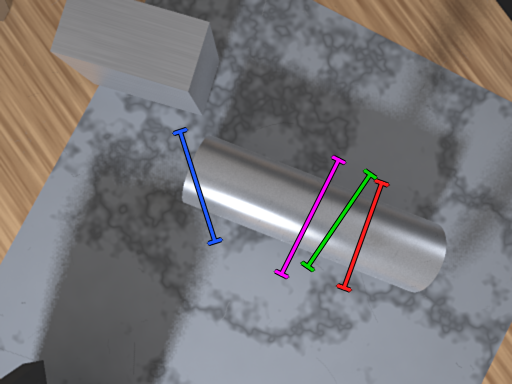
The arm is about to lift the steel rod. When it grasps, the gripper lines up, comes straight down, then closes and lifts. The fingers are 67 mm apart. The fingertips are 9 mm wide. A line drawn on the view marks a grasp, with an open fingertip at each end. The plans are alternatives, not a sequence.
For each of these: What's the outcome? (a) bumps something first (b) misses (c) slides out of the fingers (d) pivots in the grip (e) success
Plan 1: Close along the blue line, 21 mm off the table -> c
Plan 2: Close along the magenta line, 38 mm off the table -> c
